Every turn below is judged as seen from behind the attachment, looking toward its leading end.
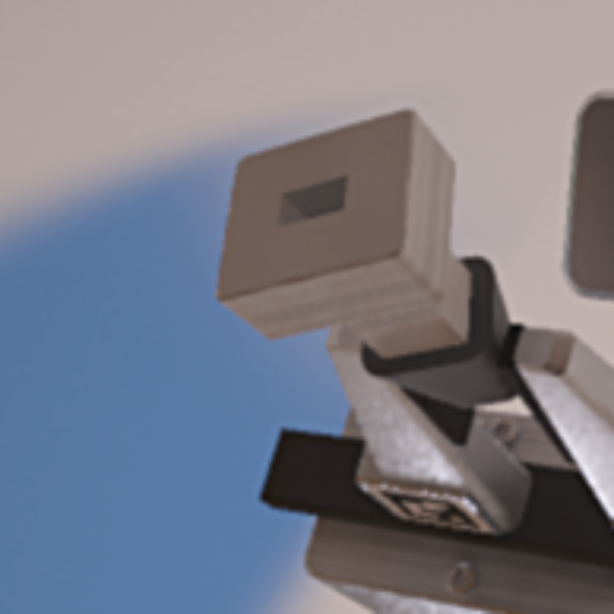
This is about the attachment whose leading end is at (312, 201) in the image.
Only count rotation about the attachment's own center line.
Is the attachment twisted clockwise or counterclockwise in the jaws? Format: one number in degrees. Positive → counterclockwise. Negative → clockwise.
-15
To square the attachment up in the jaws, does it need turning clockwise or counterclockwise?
counterclockwise
